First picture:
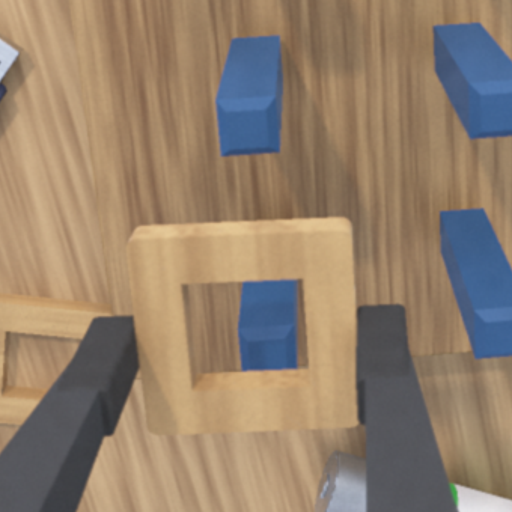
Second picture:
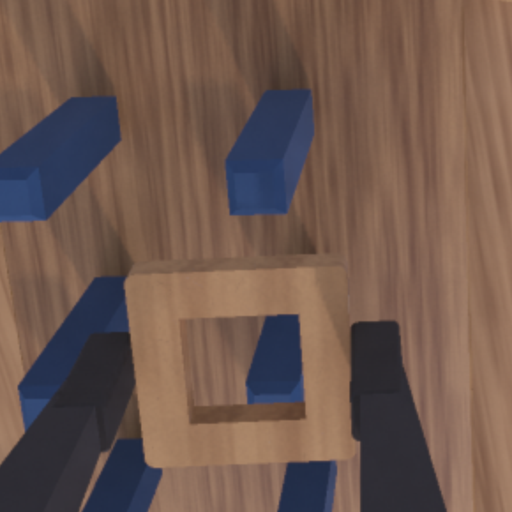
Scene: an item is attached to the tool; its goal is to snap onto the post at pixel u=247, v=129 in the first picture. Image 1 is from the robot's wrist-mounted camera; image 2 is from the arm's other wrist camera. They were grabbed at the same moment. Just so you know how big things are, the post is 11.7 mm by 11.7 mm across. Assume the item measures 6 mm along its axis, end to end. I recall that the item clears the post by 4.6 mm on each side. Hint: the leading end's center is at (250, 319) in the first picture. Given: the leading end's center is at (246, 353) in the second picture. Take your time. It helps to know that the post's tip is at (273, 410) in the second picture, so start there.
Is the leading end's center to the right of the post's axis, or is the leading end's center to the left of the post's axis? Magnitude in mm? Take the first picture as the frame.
Right, 4.4 mm
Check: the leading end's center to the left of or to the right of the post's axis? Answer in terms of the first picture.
Right
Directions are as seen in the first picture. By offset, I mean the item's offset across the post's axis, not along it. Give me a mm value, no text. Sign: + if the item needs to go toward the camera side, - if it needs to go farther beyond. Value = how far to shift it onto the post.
27.2
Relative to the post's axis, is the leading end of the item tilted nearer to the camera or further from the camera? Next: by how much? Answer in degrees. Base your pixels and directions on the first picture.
Nearer, 1°
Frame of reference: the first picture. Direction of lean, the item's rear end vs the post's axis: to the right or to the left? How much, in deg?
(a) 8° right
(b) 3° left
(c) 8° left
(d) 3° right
b
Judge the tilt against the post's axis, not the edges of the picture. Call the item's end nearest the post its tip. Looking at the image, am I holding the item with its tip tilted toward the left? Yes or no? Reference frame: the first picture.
No
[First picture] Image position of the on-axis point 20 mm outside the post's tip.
(242, 164)
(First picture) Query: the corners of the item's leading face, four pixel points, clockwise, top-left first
(132, 225), (351, 216), (361, 408), (154, 417)
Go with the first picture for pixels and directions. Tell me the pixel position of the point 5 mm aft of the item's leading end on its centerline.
(247, 333)
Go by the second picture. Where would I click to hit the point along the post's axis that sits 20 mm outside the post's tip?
(259, 468)
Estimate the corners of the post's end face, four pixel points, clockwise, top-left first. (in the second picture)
(254, 395), (290, 394), (292, 426), (256, 426)
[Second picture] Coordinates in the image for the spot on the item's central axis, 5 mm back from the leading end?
(243, 367)
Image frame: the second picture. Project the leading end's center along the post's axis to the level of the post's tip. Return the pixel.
(266, 291)
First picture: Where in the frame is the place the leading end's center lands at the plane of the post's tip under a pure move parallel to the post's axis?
(255, 260)
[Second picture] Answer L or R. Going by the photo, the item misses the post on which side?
L
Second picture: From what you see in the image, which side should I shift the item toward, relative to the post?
The right
